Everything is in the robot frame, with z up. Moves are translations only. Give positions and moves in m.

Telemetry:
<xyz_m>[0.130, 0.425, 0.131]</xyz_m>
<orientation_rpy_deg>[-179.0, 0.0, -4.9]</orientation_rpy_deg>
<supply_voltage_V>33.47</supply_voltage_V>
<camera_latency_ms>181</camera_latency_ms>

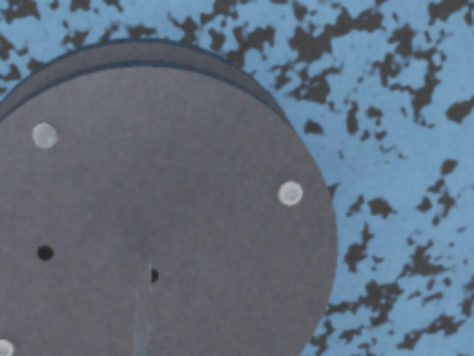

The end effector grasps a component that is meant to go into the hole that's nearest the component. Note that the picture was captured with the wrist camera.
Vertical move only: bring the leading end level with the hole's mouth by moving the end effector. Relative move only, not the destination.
[0.000, 0.000, -0.001]
